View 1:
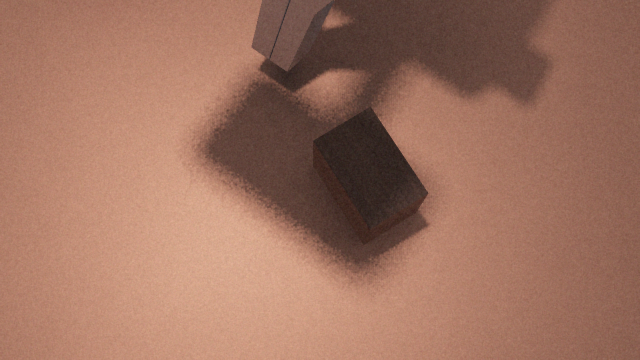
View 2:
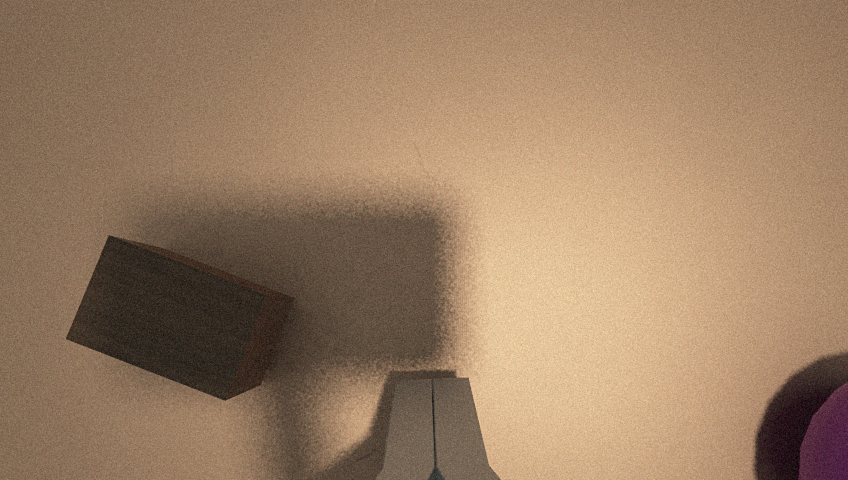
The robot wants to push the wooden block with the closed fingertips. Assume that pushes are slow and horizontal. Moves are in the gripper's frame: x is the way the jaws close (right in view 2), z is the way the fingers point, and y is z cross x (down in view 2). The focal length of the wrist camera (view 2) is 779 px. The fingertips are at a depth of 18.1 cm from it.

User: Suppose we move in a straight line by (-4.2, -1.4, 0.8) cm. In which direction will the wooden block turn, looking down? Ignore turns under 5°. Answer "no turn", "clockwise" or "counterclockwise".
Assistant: no turn

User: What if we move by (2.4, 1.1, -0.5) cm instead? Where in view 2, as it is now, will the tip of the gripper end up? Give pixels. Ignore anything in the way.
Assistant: (539, 454)
